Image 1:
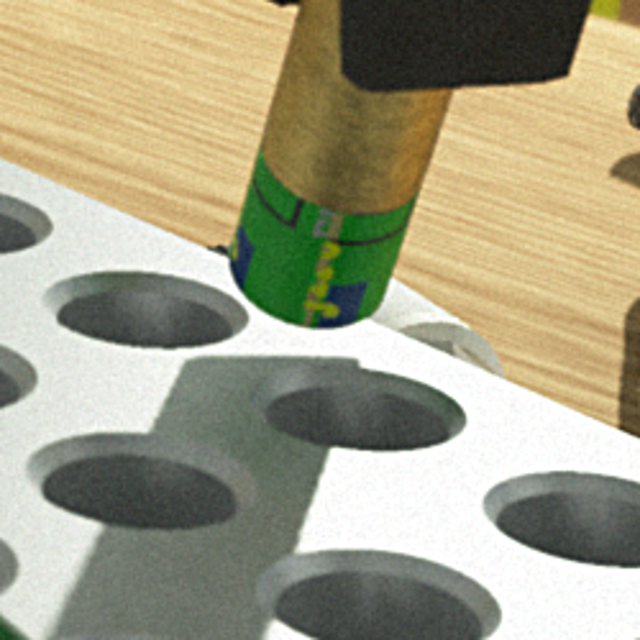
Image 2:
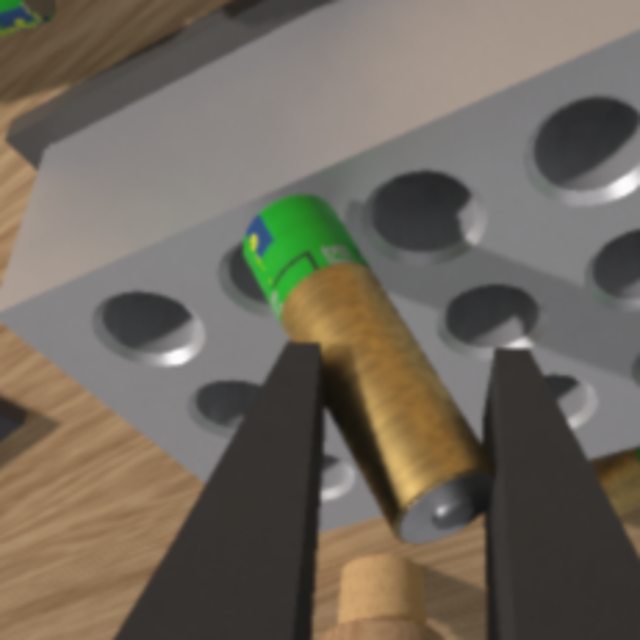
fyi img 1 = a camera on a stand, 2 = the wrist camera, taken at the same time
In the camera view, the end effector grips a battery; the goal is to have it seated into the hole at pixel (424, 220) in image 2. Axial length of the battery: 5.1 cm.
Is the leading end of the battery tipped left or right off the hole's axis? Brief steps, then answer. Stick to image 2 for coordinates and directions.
Leading end at (289, 233)
50 mm back along its center line: (450, 509)
If it were straight, that would be at (264, 541)
The difference has a component of 184.9 px right
At about 8.81 px/mm, that's 184.9 / 8.81 = 21.0 mm
Its rear end leans asin(21.0 / 50) = 25° that way, so its leading end points left
Answer: left

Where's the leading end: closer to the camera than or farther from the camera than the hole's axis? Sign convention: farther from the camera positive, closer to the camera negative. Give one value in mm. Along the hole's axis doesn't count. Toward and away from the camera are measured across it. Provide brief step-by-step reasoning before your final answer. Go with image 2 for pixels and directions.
Image 2: leading end at (289, 233), hole at (424, 220)
Image 1: leading end at (306, 274), hole at (358, 407)
Let g be the gap along the axis, d the offset away from image 2's camera, and s the offset to the right in image 2
s ≈ -19.3 mm
In image 2 it looks 0.9 mm out along the axis: 0.67 g + 0.74 d + 0.07 s = 0.9
In image 1 it looks 11.0 mm out along the axis: 0.92 g - 0.13 d - 0.37 s = 11.0
Solving: g = 4.1 mm, d = -0.7 mm
Answer: -0.7
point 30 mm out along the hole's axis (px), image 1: (400, 64)
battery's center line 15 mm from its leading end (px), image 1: (344, 152)
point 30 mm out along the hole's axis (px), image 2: (429, 380)
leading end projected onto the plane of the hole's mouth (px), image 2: (291, 213)
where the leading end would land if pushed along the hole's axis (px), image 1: (301, 318)

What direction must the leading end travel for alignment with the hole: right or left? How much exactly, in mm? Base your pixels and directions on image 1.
5.8 mm right

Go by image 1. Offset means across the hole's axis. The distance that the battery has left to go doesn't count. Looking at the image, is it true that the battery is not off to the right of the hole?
Yes

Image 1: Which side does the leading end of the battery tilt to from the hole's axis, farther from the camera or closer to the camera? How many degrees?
24° farther

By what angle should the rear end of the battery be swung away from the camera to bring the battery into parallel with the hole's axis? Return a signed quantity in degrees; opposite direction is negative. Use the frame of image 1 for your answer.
24

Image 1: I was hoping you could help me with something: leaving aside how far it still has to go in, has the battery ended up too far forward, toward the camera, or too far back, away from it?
back

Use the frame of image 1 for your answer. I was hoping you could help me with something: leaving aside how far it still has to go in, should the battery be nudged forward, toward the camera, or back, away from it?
forward
